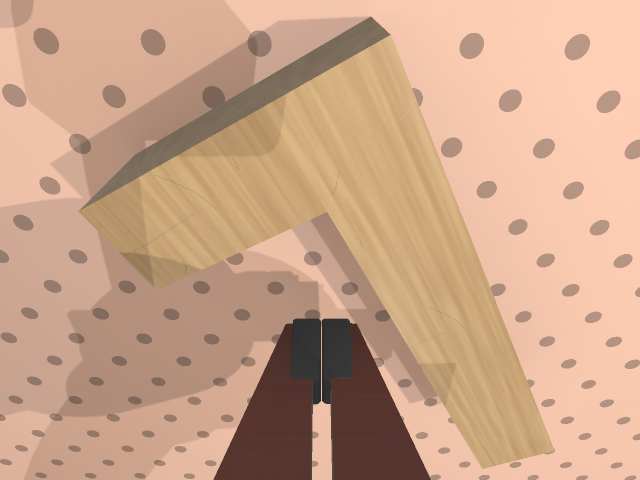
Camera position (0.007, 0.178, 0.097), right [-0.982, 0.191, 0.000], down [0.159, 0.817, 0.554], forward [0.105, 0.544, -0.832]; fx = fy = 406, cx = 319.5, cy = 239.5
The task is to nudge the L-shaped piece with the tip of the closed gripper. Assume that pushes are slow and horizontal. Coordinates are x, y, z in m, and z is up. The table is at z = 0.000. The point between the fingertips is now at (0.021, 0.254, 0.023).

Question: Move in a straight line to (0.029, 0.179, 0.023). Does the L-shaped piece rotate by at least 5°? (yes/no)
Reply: yes

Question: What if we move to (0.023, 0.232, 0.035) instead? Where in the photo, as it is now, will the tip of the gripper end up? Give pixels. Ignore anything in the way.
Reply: (294, 300)

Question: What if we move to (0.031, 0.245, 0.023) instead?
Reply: (276, 310)

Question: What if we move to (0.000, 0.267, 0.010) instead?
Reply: (399, 319)

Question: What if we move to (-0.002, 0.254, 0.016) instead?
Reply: (408, 299)

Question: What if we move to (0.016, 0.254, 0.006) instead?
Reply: (340, 284)

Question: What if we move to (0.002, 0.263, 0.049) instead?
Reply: (421, 442)
